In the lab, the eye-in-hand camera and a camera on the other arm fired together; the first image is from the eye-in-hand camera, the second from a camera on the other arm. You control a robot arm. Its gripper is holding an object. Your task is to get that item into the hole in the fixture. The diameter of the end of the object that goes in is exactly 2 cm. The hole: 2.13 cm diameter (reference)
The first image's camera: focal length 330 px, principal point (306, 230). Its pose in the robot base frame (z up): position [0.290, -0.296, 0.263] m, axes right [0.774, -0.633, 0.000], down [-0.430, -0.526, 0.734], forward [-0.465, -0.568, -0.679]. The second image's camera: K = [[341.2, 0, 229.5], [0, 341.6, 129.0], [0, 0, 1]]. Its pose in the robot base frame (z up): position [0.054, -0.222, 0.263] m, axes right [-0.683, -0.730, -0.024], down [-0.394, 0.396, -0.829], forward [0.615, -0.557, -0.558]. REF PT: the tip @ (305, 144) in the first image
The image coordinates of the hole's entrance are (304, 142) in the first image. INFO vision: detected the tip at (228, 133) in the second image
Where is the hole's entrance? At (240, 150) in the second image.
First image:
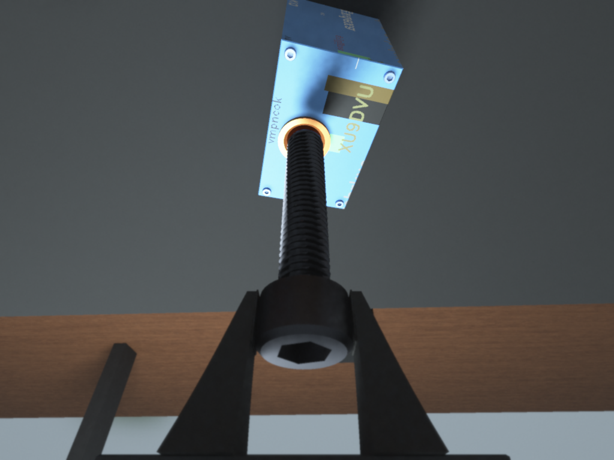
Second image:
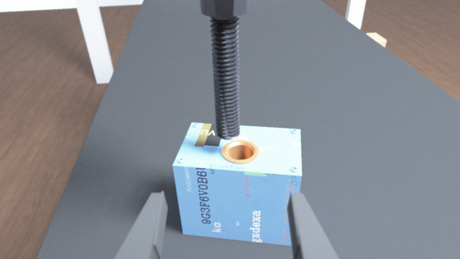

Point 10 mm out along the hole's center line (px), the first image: (304, 152)
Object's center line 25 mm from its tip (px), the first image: (305, 172)
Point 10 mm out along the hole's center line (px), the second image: (240, 140)
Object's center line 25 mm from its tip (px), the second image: (227, 107)
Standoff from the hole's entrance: 17.3 mm
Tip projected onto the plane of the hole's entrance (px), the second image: (228, 150)
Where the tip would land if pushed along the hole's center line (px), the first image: (305, 128)
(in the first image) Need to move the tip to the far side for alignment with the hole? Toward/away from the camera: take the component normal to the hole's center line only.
Yes
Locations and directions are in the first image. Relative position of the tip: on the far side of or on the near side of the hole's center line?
Near side
